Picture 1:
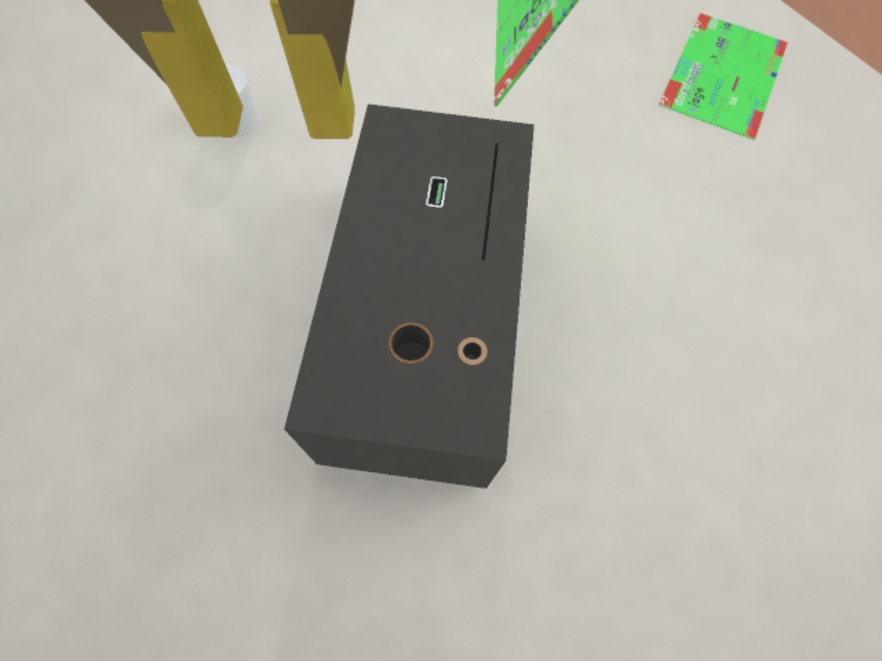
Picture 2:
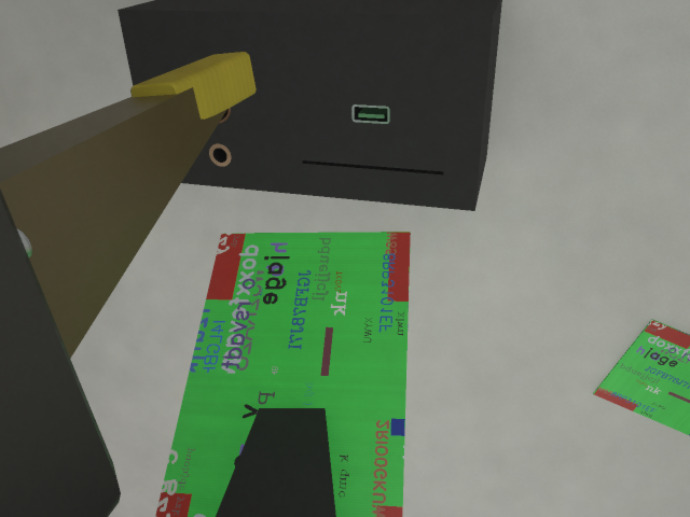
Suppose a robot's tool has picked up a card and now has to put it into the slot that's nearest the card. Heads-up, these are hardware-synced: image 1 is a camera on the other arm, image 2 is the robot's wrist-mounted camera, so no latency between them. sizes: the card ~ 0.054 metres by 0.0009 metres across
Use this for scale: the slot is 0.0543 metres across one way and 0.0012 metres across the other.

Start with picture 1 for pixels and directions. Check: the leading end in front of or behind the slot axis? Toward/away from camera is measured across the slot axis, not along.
In front
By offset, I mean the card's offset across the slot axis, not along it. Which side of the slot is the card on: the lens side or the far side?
the lens side
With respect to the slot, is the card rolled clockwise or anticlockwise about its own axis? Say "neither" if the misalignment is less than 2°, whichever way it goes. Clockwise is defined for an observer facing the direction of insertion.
neither
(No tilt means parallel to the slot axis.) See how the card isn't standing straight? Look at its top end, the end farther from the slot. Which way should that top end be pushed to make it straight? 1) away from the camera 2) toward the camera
2
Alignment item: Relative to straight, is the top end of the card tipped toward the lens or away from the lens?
The top end is tipped 11° away from the lens.
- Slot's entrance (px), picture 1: (490, 198)
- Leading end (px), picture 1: (496, 43)
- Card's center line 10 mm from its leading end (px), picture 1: (519, 10)
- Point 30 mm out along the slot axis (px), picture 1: (501, 139)
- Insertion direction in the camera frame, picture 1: [-0.03, 0.41, 0.91]
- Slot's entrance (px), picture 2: (370, 167)
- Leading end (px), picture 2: (313, 232)
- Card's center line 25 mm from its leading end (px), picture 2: (303, 311)
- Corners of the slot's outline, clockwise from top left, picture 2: (304, 160), (440, 171), (440, 174), (305, 163)
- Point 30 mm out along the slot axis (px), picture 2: (349, 200)
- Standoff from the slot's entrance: 64.7 mm
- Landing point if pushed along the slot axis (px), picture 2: (368, 153)
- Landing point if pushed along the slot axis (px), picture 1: (475, 198)
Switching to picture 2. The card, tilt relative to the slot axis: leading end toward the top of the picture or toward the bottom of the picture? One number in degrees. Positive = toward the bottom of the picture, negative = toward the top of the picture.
-27
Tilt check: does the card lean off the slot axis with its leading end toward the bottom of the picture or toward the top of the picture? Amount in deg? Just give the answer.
Up, 27°
